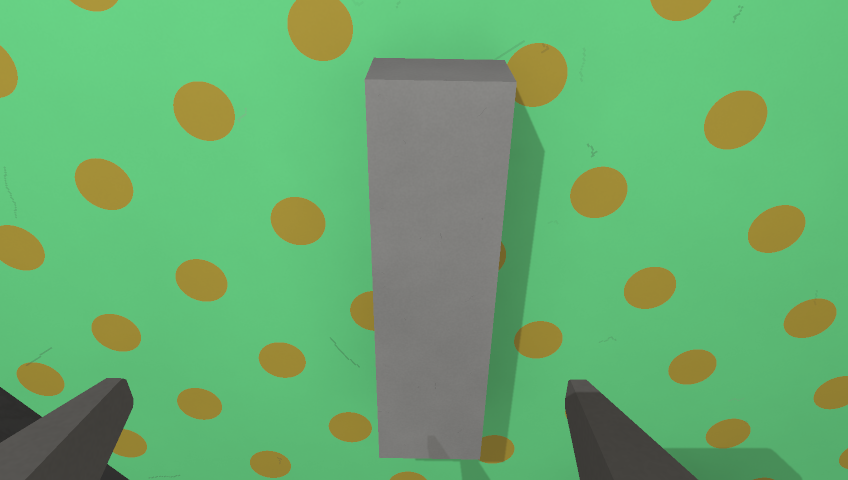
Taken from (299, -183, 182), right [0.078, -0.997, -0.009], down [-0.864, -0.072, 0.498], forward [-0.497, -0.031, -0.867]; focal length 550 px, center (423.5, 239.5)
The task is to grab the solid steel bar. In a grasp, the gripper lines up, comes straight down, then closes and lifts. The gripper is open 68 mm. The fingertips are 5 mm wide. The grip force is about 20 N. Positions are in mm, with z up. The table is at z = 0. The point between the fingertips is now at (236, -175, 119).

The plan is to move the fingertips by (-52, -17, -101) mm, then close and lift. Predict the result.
It's held firmly, and lifts cleanly.

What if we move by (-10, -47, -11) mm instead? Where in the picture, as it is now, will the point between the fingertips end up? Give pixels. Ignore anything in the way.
(610, 404)

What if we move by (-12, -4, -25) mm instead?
(384, 344)

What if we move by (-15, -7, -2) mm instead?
(388, 447)
